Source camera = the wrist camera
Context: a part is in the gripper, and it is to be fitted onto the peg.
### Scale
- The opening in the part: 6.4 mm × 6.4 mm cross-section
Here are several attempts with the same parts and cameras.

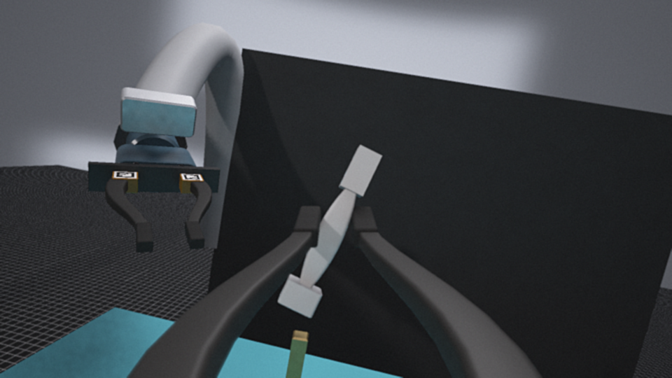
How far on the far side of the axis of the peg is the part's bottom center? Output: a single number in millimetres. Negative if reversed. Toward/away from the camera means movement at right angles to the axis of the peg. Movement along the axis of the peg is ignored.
-1.8
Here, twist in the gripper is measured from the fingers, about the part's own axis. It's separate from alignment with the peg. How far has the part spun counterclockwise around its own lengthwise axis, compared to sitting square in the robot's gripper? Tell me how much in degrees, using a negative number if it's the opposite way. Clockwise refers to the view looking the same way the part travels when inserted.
5
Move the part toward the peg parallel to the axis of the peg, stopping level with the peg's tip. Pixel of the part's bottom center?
x=289, y=335
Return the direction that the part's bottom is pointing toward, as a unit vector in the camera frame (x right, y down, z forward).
[-0.44, 0.89, -0.11]

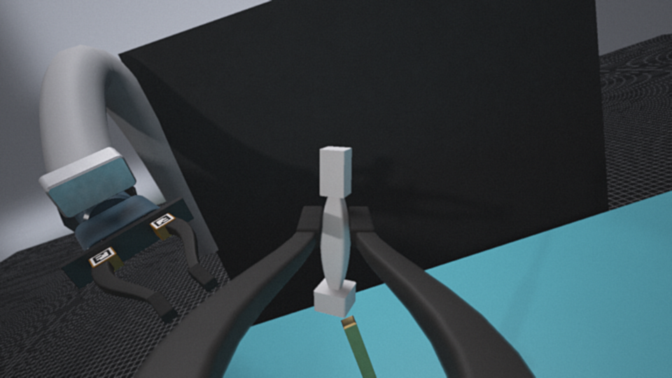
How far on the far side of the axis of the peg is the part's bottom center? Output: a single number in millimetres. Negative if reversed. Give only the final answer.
-0.1
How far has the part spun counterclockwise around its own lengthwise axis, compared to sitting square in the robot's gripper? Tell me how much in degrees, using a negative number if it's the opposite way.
-22
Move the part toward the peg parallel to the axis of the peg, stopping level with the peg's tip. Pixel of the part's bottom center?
x=342, y=323
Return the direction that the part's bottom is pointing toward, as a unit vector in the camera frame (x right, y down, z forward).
[0.00, 0.97, 0.25]

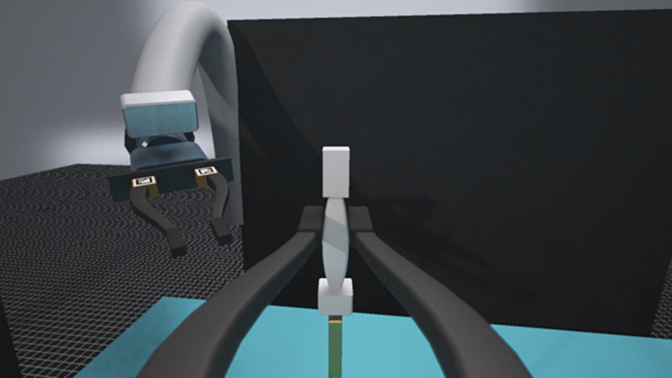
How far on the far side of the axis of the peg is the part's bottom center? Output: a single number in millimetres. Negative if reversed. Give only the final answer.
0.0
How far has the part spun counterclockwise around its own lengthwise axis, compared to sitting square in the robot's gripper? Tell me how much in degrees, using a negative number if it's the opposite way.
0
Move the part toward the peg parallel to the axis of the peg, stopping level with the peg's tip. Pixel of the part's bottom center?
x=335, y=317
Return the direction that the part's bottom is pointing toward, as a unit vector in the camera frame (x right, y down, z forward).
[0.00, 0.97, 0.25]

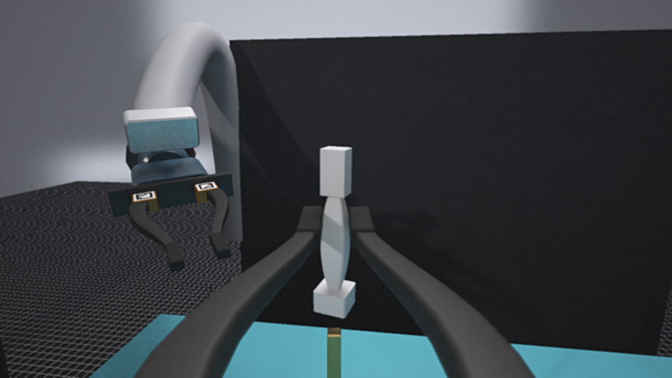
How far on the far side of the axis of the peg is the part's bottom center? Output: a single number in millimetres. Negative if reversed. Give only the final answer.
1.7
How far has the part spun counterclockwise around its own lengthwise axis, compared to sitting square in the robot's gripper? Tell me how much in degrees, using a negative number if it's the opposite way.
-21
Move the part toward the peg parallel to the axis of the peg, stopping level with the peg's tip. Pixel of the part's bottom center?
x=334, y=328
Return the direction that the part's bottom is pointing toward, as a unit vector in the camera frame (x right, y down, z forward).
[-0.01, 0.97, 0.24]

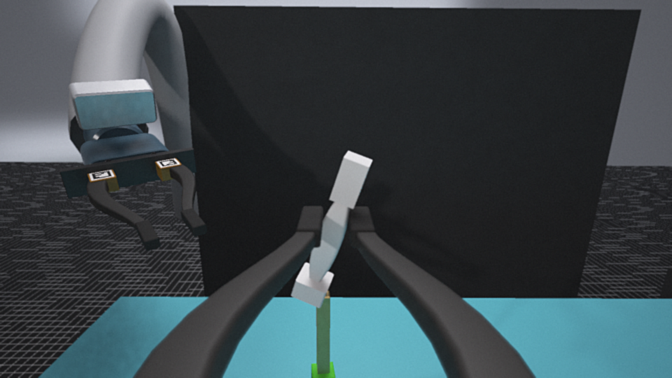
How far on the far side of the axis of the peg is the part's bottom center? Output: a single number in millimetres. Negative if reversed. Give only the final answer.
-3.5
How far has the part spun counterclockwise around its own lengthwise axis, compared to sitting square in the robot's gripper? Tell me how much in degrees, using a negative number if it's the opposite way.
-14
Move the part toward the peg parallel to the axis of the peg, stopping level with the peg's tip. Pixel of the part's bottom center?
x=310, y=298
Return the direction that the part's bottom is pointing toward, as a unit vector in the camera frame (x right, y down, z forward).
[-0.29, 0.85, 0.43]

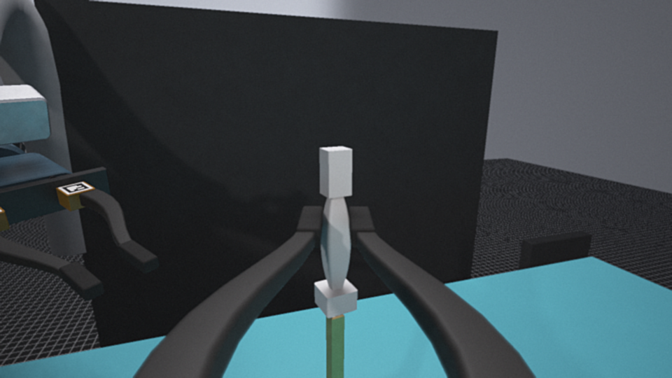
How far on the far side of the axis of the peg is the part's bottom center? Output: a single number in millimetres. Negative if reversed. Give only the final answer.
0.0
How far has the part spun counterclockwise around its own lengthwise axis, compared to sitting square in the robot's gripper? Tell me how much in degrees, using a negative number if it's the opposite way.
26
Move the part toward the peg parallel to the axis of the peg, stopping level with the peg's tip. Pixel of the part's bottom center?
x=335, y=312
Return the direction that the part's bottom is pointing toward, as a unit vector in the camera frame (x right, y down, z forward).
[0.00, 0.97, 0.26]

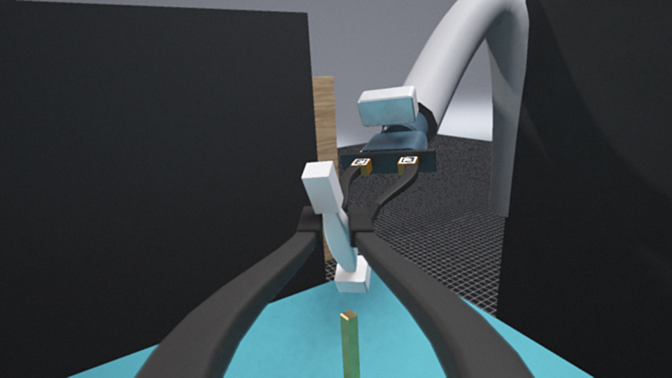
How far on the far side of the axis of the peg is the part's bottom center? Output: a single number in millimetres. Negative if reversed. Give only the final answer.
2.0
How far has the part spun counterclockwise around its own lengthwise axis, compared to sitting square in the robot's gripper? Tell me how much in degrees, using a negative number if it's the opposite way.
-10
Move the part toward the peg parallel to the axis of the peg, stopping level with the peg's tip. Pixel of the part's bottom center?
x=356, y=310
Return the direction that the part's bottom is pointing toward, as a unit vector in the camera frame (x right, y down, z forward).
[0.23, 0.74, 0.63]

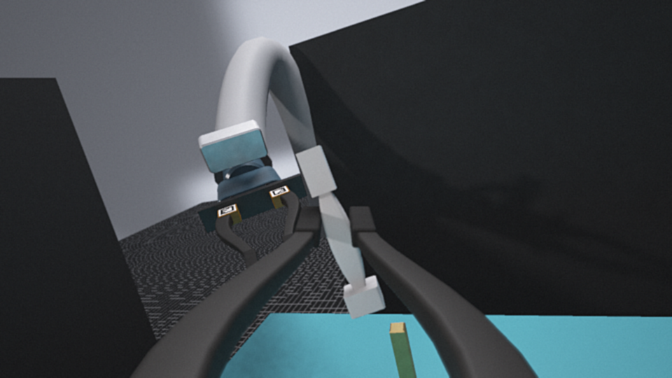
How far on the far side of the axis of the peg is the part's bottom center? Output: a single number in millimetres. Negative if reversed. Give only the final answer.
4.2
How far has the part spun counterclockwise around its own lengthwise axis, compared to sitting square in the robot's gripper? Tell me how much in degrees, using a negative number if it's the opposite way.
-3
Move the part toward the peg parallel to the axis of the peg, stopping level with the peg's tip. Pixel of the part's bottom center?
x=372, y=325
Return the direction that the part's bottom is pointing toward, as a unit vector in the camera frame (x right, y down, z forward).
[0.35, 0.94, 0.05]
